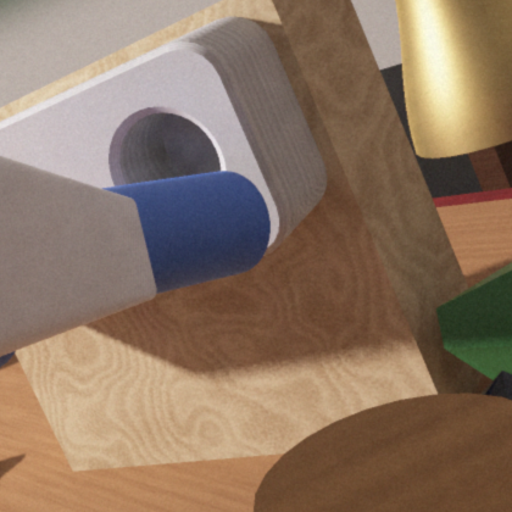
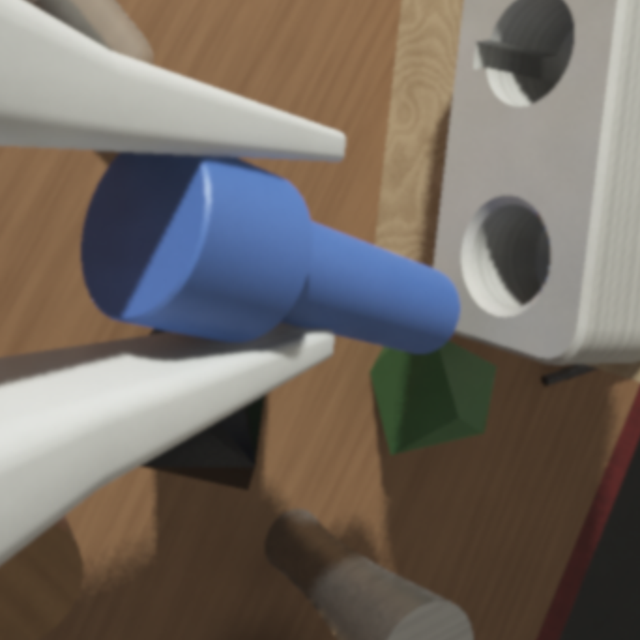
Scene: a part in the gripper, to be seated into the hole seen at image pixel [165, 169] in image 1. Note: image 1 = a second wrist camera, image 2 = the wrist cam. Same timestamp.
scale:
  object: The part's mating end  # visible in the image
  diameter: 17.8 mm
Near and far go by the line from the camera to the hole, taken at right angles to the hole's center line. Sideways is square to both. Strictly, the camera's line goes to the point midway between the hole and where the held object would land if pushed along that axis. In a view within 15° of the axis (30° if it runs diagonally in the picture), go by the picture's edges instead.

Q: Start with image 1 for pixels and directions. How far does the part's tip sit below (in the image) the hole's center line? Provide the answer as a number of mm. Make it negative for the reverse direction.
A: 14.4
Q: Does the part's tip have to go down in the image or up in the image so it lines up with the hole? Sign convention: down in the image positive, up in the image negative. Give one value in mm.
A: -14.4
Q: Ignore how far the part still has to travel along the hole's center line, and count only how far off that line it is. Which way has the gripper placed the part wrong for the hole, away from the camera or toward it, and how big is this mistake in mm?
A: Toward the camera, 9.2 mm.
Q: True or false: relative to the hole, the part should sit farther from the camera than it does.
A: True
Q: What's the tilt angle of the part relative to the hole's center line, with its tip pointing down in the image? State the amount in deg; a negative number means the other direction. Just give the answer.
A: 20
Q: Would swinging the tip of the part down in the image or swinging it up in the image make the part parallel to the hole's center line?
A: Up
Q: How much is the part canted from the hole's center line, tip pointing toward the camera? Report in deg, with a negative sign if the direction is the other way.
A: 6
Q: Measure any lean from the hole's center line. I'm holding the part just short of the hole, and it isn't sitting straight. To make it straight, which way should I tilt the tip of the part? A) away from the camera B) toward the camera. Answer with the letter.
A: A
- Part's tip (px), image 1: (227, 222)
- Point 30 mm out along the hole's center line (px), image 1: (83, 228)
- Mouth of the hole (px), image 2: (503, 255)
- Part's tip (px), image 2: (421, 310)
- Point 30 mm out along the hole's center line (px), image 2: (381, 247)
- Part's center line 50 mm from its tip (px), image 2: (258, 260)
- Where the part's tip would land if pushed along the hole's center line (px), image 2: (458, 311)
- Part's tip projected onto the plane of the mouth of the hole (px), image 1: (250, 201)
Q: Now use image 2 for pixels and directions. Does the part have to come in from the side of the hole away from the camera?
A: Yes
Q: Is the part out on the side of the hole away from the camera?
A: Yes
